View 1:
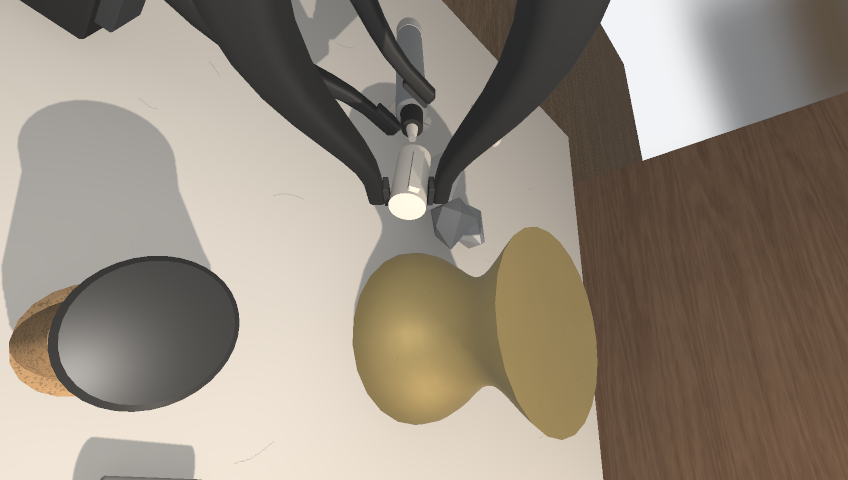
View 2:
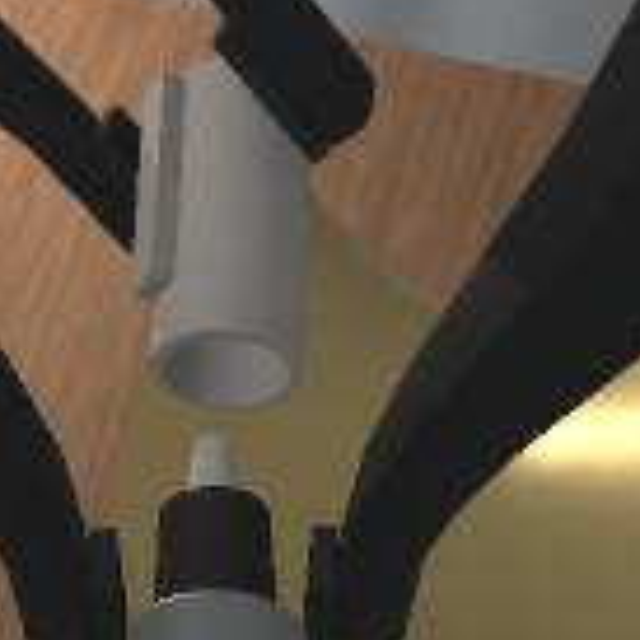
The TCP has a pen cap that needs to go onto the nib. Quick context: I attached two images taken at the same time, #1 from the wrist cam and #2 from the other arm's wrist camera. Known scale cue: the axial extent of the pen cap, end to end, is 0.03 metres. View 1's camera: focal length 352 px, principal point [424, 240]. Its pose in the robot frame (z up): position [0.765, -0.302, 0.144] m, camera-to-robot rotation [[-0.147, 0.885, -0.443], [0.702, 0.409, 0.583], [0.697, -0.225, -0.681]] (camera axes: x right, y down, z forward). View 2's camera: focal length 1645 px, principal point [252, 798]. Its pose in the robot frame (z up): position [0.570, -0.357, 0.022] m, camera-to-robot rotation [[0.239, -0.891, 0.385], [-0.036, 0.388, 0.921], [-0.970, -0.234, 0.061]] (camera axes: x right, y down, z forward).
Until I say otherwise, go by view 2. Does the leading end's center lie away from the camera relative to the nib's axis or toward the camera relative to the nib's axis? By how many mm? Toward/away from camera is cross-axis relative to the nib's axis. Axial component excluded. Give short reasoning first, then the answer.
View 2: leading end at [226, 374], nib at [213, 444]
View 1: leading end at [414, 157], nib at [412, 139]
Let g be the gap along the axis, d the offset away from view 2's camera, and s the offset to the right in view 2
s ≈ 1.4 mm
In view 2 it looks 6.5 mm out along the axis: 0.82 g - 0.57 d = 6.5
In view 1 it looks 8.0 mm out along the axis: 0.6 g + 0.59 d + 0.55 s = 8.0
Solving: g = 9.6 mm, d = 2.5 mm
Answer: away, 2.5 mm

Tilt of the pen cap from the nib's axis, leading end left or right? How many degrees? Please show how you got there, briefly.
Leading end at [226, 374]
30 mm back along its center line: [240, 110]
If it were straight, that would be at [222, 132]
The difference has a component of 18.0 px right
At about 9.88 px/mm, that's 18.0 / 9.88 = 1.8 mm
Its tail end leans asin(1.8 / 30) = 3° that way, so its leading end points left
Answer: left, 3°

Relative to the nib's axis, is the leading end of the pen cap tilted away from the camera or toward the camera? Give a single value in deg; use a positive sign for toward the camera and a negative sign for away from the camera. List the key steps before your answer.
Leading end at [226, 374]
30 mm back along its center line: [240, 110]
If it were straight, that would be at [222, 132]
The difference has a component of 23.8 px toward the camera
At about 7.58 px/mm, that's 23.8 / 7.58 = 3.1 mm
Its tail end leans asin(3.1 / 30) = 6° that way, so its leading end points away from the camera
Answer: -6
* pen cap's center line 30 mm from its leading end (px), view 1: [407, 206]
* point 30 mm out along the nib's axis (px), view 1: [413, 185]
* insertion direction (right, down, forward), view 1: [-0.04, -0.80, 0.60]
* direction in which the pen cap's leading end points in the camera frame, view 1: [0.08, -0.77, 0.63]
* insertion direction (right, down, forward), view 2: [0.02, 0.92, -0.39]
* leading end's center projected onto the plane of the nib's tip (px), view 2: [228, 459]
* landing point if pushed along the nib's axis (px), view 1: [413, 144]

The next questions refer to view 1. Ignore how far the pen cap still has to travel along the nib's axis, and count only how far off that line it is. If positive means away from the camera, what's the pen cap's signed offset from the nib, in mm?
+2.7 mm

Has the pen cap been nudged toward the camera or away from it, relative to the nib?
Away from it

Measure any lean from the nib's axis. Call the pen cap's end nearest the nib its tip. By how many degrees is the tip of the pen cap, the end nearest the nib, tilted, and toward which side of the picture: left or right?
7° to the right

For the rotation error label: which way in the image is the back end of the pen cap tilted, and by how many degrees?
Left, 7°
